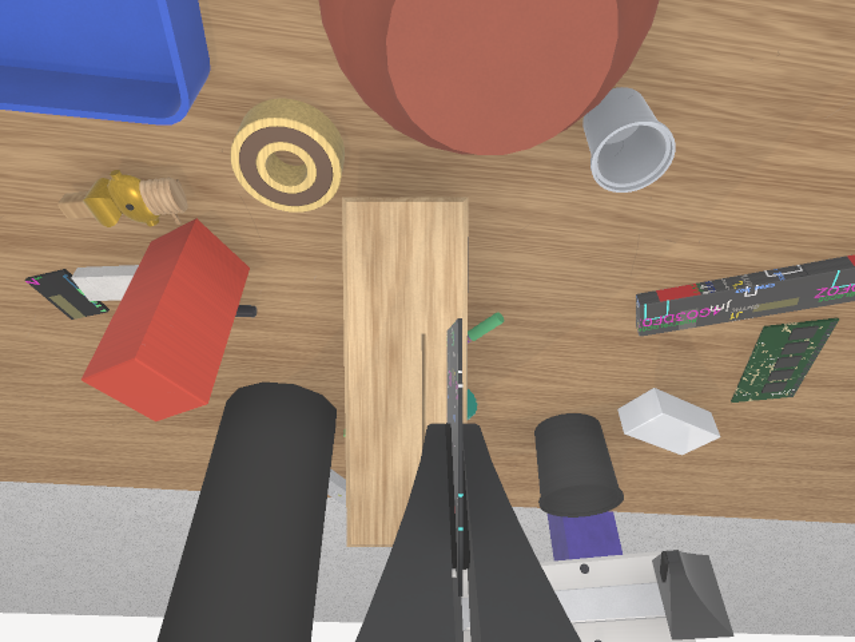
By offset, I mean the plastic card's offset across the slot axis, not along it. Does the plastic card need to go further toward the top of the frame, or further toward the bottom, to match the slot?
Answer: Further toward the bottom
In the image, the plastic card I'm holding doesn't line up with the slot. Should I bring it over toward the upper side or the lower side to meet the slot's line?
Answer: lower
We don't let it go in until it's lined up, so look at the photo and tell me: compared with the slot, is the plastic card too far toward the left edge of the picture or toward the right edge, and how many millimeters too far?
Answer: Toward the right edge, 9 mm
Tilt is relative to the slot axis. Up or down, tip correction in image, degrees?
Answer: Up 8°
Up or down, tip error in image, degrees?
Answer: Down 8°
